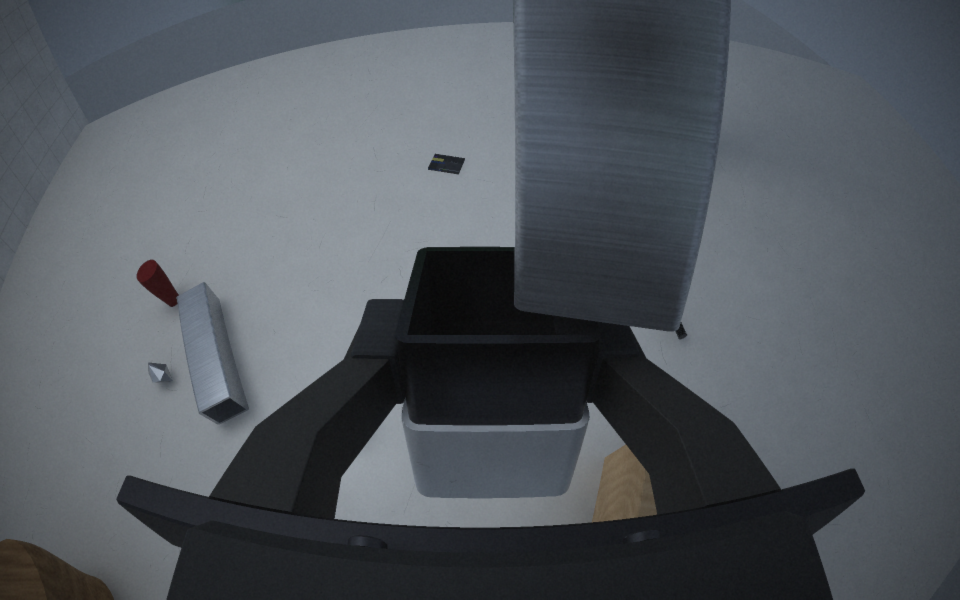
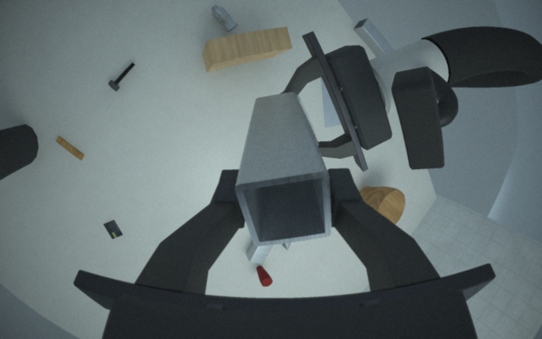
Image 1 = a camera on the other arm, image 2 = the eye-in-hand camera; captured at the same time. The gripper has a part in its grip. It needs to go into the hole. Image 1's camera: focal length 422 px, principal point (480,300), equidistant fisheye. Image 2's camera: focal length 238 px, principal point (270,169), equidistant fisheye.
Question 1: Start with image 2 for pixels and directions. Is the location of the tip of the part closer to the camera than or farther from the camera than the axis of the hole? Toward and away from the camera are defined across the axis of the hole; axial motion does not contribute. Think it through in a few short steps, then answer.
Image 2: tip at (278,113), hole at (290,136)
Image 1: tip at (600,278), hole at (496,286)
Let g be the gap along the axis, d the offset away from image 2's camera, and s the offset to the right in image 2
s ≈ -6.9 mm
In image 2 it looks -17.8 mm out along the axis: 0.37 g + 0.93 d + 0.05 s = -17.8
In image 1 it looks 2.2 mm out along the axis: 0.85 g + 0.15 d - 0.5 s = 2.2
Solving: g = 2.0 mm, d = -19.6 mm
=> Closer
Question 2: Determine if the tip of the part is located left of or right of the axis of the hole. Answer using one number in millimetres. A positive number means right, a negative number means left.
-6.9
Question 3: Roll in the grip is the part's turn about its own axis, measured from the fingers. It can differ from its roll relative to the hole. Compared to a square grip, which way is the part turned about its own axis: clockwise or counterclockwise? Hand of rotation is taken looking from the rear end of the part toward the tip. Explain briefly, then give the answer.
Across its tip, its midline runs from (258,117) to (298,110)
Square in the fingers, that would run from (258,114) to (298,113)
So it's rolled about 9° counterclockwise
=> Counterclockwise
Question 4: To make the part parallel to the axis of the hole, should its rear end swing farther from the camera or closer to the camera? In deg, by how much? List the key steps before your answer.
Tip at (278,113)
50 mm back along its center line: (281,142)
If it were straight, that would be at (279,139)
The difference has a component of 2.5 px farther from the camera
At about 1.68 px/mm, that's 2.5 / 1.68 = 1.5 mm
Its rear end leans asin(1.5 / 50) = 2° that way, so its tip points closer to the camera
=> 2 degrees closer
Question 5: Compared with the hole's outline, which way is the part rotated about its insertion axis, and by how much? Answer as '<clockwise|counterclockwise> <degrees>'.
clockwise 17
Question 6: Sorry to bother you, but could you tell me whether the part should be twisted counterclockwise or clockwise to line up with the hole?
Counterclockwise
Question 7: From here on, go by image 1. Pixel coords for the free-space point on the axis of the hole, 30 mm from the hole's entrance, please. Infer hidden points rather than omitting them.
(499,134)
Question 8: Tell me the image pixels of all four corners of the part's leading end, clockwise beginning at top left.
(540,238), (666,254), (680,333), (511,309)
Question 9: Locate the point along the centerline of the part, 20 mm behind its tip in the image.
(611,182)
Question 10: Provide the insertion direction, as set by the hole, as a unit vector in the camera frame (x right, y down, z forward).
[0.00, 0.83, 0.55]
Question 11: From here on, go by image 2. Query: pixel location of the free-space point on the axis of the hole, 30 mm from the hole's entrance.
(293,153)
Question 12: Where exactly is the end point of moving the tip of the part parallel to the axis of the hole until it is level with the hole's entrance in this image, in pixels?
(278,113)
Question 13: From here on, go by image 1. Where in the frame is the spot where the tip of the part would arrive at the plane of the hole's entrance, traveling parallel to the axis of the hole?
(599,287)
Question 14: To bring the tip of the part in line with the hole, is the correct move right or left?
Left
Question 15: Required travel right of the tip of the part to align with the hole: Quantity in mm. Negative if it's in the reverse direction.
-20.6
